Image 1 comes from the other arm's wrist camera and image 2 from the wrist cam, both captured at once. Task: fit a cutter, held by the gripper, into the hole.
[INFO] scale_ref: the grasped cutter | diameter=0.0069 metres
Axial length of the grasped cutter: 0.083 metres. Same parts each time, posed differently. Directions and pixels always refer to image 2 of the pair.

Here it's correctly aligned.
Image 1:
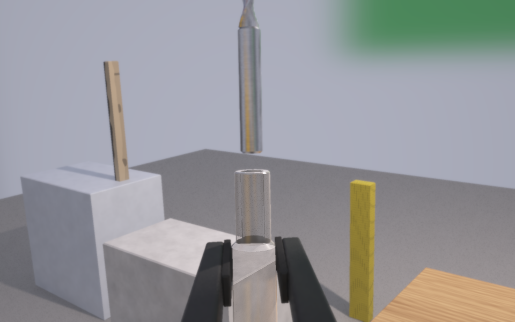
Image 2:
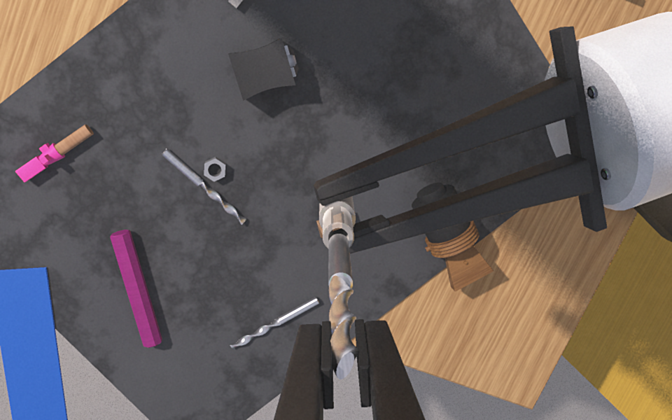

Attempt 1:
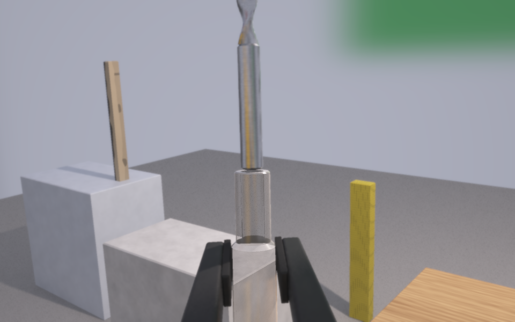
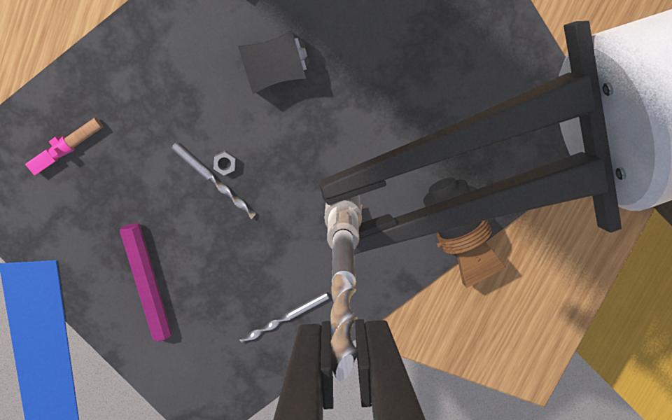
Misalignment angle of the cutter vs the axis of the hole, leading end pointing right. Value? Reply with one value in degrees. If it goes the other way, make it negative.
0
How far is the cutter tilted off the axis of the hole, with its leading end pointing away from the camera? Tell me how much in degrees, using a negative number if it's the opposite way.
0
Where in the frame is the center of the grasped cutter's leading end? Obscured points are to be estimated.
[343, 239]
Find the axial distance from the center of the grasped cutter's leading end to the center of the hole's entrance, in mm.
0.6 mm
